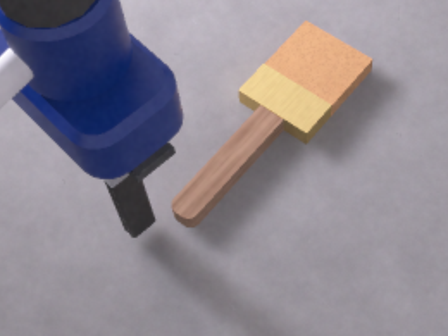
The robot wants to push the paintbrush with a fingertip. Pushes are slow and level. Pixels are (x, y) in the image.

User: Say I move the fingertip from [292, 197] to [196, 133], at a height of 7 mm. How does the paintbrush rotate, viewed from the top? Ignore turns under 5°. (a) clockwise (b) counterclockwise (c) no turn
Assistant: a
